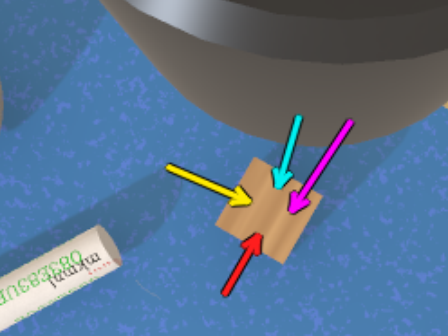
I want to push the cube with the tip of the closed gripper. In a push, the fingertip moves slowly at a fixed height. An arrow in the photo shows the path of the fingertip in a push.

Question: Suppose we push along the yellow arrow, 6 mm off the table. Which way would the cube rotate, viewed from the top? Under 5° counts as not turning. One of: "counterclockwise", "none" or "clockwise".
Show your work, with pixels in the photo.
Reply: The push goes from (168, 167) to (248, 201).
In the photo, it goes mostly right.
The center of mass is at (270, 211).
The push's line passes through the center of mass.
Pushing right, through the center of mass, slides it with almost no turn.
Answer: none
